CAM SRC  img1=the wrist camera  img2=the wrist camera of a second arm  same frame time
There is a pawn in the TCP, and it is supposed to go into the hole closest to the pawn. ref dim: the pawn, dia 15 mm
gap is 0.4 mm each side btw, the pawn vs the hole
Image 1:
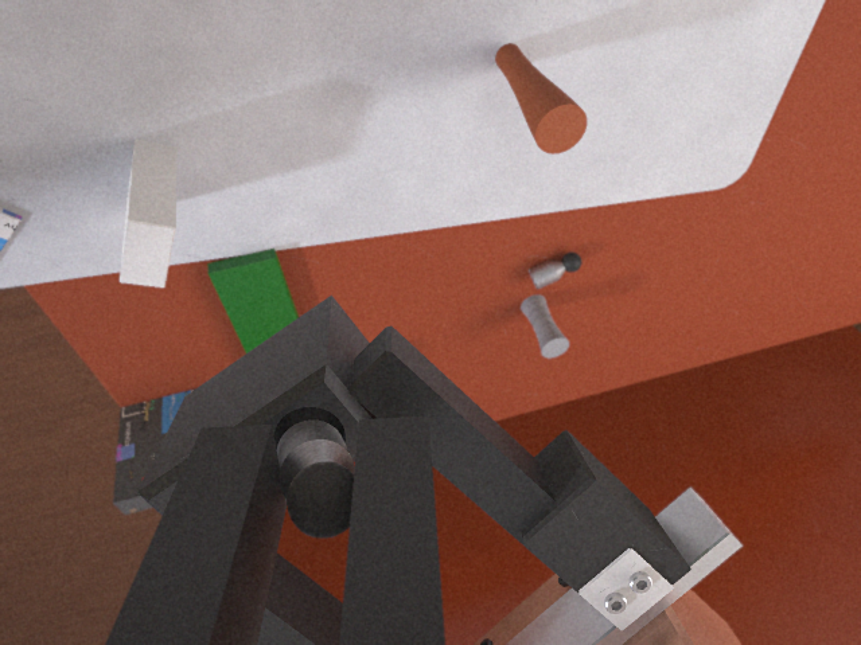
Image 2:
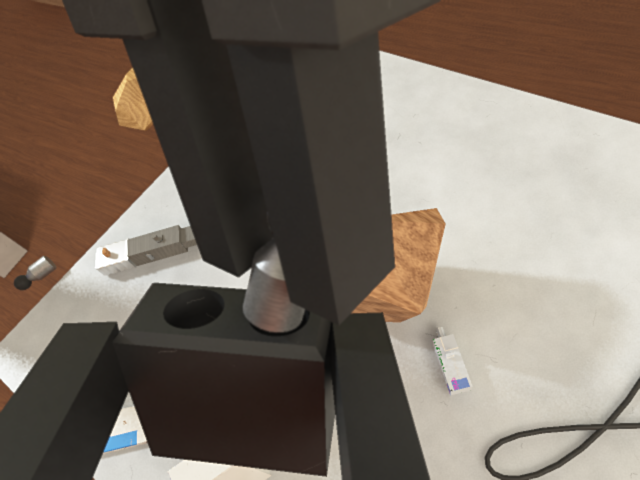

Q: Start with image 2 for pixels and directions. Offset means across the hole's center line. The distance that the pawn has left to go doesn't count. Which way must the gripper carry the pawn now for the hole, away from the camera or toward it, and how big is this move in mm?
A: Away from the camera, 1.6 mm.
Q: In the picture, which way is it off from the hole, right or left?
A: left
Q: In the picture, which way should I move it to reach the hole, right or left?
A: right
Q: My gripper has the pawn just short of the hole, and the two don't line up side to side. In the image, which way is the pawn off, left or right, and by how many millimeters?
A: Left, 1.6 mm
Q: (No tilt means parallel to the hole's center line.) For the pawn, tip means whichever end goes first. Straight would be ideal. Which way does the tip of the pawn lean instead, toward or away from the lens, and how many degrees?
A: Toward the lens, 2°
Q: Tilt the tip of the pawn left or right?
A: Right
